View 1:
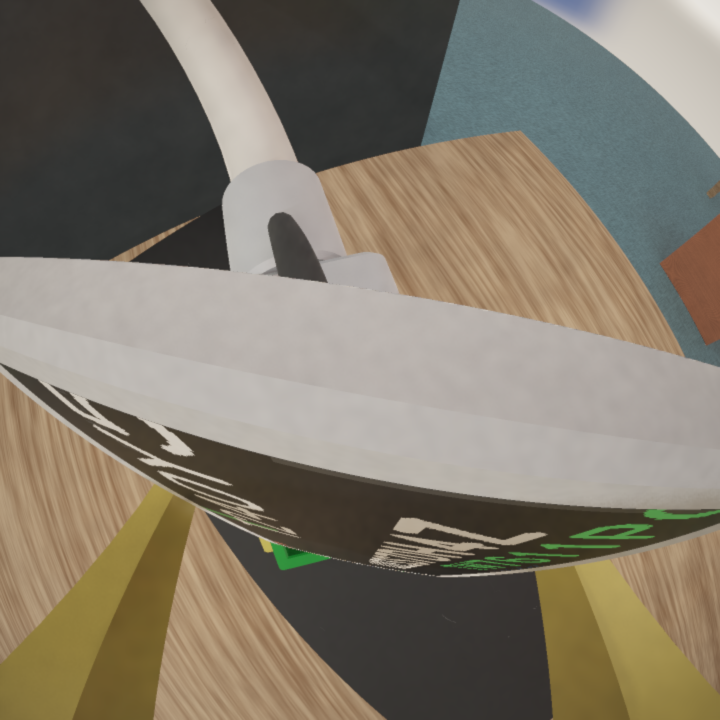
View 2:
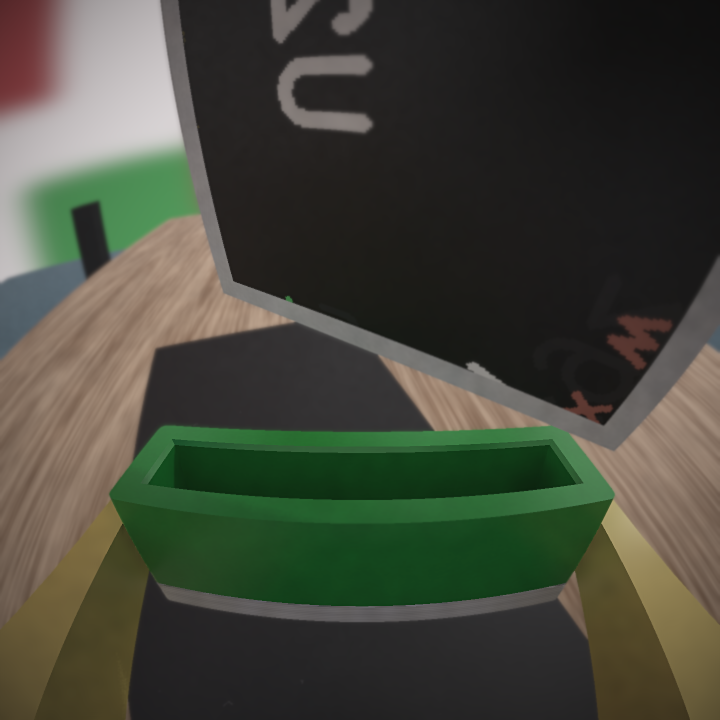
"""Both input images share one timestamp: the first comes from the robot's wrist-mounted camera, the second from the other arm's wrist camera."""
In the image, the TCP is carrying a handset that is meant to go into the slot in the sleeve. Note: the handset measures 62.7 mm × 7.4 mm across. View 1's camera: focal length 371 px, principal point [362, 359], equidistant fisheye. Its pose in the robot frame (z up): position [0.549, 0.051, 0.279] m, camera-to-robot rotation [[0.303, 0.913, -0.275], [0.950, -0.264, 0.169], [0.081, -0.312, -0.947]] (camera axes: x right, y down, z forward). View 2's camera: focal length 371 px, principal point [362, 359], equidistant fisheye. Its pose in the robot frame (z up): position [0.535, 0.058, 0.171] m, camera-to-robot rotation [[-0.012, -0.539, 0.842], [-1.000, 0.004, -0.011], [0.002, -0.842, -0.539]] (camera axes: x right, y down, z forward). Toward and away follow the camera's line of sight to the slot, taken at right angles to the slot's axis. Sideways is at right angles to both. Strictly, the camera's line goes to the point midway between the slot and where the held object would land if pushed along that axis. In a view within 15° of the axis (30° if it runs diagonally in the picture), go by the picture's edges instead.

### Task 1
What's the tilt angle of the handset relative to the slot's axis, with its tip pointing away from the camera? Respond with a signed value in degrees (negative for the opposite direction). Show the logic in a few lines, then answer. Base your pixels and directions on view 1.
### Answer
Tip at [358, 553]
50 mm back along its center line: [359, 541]
If it were straight, that would be at [386, 626]
The difference has a component of 79.7 px toward the camera
At about 3.67 px/mm, that's 79.7 / 3.67 = 21.7 mm
Its rear end leans asin(21.7 / 50) = 26° that way, so its tip points away from the camera
Answer: 26

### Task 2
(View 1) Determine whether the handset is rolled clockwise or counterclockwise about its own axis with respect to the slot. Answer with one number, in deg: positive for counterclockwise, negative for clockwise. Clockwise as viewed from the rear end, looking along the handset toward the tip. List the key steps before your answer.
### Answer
Across its tip, its midline runs from [278, 534] to [441, 566]
Matched to the slot, that would run from [278, 574] to [436, 526]
So it's rolled about 29° clockwise
Answer: -29

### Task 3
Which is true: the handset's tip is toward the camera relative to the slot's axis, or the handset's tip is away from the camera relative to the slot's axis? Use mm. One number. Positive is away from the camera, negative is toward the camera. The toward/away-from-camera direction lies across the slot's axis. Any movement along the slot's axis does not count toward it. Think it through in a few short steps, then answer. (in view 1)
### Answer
View 1: tip at [358, 553], slot at [364, 523]
View 2: tip at [404, 349], slot at [362, 471]
Let g be the gap along the axis, d the offset away from view 1's camera, and s the offset to the right in view 1
s ≈ -6.3 mm
In view 1 it looks 9.3 mm out along the axis: 0.32 g + 0.95 d + 0.06 s = 9.3
In view 2 it looks 16.5 mm out along the axis: 0.77 g + 0.63 d - 0.05 s = 16.5
Solving: g = 17.5 mm, d = 4.3 mm
Answer: 4.3

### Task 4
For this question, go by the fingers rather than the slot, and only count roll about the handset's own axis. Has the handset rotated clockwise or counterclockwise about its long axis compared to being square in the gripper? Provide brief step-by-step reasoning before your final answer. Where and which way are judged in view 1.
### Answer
Across its tip, its midline runs from [278, 534] to [441, 566]
Square in the fingers, that would run from [275, 548] to [442, 552]
So it's rolled about 10° clockwise
Answer: Clockwise
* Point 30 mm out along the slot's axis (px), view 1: [377, 549]
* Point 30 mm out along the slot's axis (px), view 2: [362, 263]
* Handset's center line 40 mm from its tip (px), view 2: [428, 23]
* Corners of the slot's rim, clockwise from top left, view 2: [173, 441], [550, 441], [578, 480], [146, 480]
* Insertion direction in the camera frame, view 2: [0.00, 0.93, 0.38]
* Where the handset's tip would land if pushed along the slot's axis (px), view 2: [398, 451]
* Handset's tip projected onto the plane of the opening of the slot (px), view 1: [353, 538]
